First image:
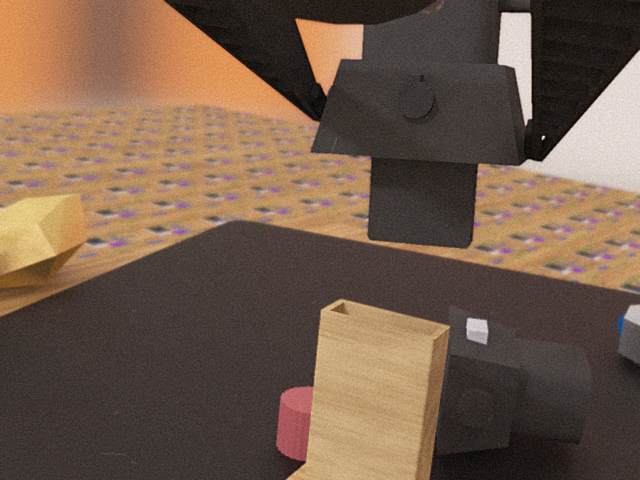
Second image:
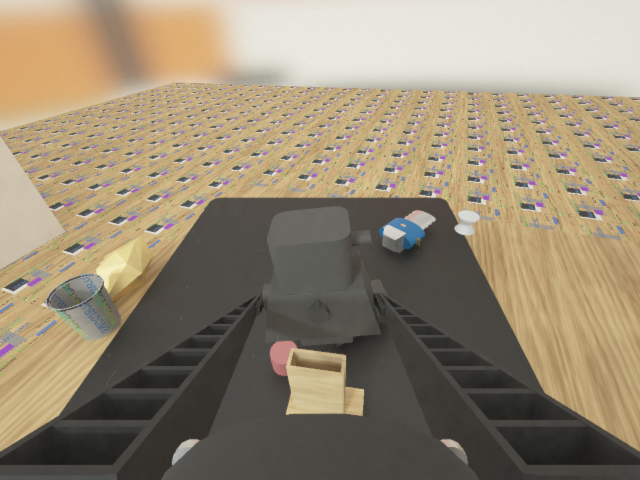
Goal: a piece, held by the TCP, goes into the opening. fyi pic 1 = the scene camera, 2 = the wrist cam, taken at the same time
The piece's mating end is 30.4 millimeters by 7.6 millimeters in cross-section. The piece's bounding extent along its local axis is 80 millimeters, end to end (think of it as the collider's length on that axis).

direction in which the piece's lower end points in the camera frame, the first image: [-0.04, 0.99, 0.16]
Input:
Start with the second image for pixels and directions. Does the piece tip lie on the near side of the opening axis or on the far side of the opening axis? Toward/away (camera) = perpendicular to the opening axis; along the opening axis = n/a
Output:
near side
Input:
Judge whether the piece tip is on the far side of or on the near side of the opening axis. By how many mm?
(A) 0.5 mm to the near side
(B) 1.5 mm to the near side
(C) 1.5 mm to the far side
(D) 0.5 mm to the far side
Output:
B
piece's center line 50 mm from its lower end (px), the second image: [317, 274]
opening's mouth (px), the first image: [385, 318]
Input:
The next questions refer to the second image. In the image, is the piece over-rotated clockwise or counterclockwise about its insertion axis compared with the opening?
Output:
counterclockwise
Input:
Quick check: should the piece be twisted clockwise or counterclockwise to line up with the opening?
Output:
clockwise
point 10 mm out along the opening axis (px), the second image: [315, 352]
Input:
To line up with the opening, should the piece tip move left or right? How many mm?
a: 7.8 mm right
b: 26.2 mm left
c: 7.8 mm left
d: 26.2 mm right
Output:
c
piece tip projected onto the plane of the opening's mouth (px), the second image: [328, 362]
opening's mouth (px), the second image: [316, 361]
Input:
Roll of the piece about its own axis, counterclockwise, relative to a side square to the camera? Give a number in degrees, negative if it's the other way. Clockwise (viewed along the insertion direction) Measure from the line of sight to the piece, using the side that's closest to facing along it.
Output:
-6.6
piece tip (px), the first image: [419, 243]
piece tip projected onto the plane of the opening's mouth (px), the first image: [409, 324]
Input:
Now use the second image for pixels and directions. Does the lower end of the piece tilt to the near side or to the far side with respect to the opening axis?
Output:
near side
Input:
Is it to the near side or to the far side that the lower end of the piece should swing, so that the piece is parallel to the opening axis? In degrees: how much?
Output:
far side, 4.6°
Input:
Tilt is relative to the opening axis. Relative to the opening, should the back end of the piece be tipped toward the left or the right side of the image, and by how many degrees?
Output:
Toward the right side, 4.0 degrees
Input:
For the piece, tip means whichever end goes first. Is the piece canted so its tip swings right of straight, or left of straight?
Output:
Right
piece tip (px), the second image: [327, 339]
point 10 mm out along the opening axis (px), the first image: [388, 287]
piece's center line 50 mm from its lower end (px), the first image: [430, 72]
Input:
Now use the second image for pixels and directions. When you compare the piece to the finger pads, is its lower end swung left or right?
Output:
right
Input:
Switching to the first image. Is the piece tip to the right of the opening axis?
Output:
yes
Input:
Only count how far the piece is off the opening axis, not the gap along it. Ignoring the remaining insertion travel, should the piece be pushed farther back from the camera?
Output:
Yes.
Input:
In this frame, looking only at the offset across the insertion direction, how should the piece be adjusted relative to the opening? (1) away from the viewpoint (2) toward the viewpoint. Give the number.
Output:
1
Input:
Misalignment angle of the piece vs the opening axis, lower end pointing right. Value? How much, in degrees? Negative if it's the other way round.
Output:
3.4
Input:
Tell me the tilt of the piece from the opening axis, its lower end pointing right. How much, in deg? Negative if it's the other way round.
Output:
3.4
